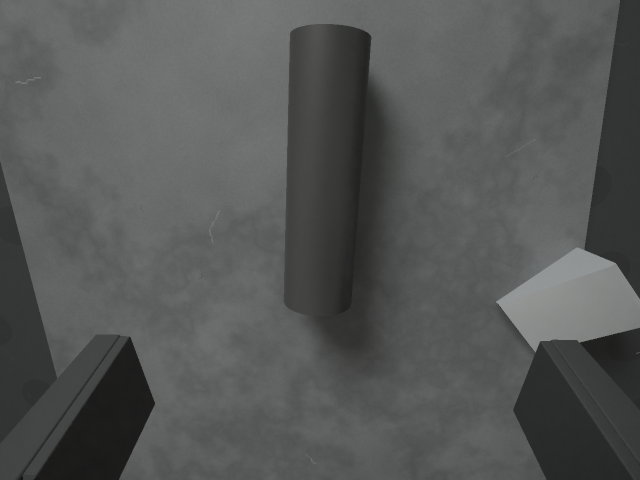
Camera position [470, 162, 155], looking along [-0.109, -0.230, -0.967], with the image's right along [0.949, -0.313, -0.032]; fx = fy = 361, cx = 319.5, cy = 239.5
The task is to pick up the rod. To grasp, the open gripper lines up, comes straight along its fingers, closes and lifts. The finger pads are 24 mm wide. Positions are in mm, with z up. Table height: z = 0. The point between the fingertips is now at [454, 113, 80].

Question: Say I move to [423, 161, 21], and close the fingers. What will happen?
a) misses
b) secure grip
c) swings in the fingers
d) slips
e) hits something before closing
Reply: e
